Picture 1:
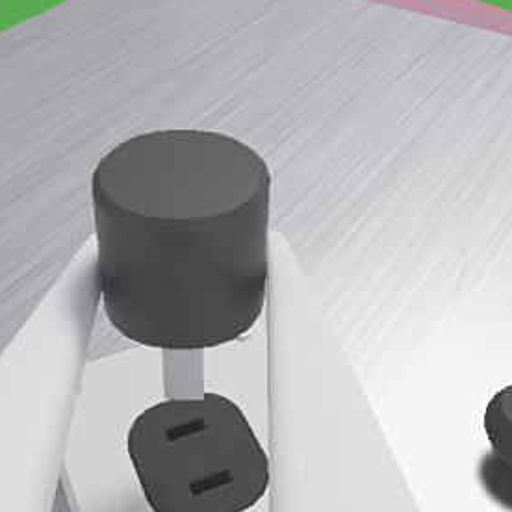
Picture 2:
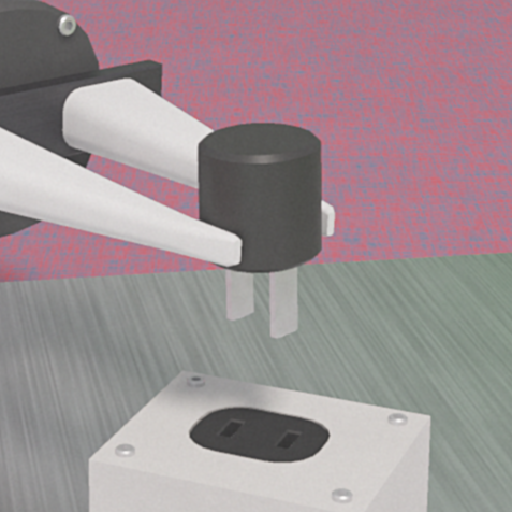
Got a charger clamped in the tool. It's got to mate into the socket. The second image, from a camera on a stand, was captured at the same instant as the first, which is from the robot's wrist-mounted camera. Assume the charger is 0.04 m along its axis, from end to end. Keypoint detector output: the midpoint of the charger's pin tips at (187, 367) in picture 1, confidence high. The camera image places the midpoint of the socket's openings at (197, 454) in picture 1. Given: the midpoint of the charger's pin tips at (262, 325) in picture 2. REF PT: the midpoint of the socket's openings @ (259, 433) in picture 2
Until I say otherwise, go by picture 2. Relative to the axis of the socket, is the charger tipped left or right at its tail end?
Left

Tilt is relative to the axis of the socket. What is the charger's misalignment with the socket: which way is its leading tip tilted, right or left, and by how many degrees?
Right, 2 degrees

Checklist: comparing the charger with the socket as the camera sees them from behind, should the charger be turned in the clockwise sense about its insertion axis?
No

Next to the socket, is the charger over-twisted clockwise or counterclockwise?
clockwise

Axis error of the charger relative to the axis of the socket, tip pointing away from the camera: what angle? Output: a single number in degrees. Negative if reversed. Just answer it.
1

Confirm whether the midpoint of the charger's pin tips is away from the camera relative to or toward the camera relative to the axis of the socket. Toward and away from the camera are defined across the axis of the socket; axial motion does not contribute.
Away
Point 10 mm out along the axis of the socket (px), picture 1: (195, 418)
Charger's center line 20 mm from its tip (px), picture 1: (184, 278)
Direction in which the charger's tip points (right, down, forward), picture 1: [-0.04, 0.80, 0.60]
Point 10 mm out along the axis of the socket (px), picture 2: (259, 389)
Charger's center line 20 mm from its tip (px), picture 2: (260, 233)
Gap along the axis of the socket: 23.7 mm
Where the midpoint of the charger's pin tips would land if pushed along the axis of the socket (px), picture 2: (260, 431)
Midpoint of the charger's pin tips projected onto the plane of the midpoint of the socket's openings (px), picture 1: (192, 456)

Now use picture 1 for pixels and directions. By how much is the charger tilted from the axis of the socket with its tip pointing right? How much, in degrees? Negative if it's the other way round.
-1

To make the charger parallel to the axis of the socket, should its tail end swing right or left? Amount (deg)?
1° left
